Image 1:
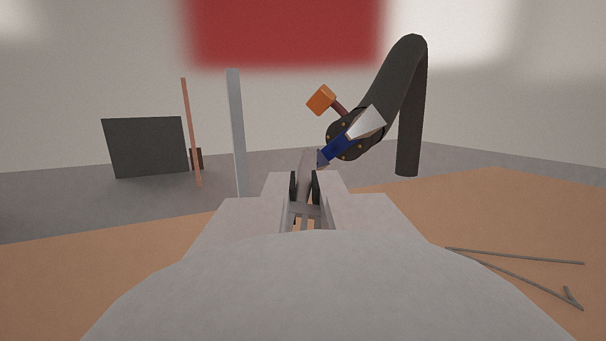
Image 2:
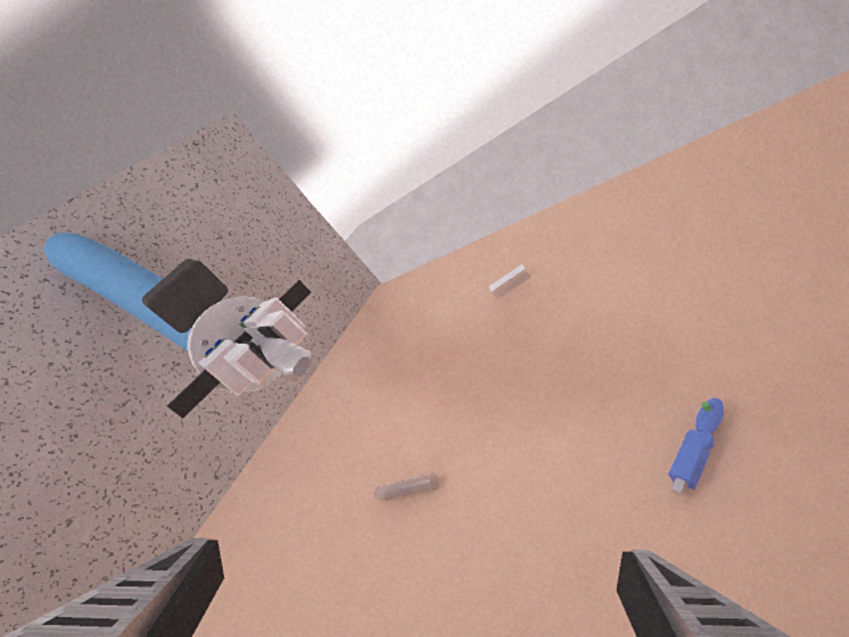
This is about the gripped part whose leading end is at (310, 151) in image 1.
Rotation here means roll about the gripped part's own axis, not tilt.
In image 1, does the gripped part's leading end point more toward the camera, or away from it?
away
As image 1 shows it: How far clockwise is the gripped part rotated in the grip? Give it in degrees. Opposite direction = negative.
8.7
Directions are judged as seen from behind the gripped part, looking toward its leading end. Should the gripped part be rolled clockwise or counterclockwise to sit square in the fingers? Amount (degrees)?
8.7° counterclockwise
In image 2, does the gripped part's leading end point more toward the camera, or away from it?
toward
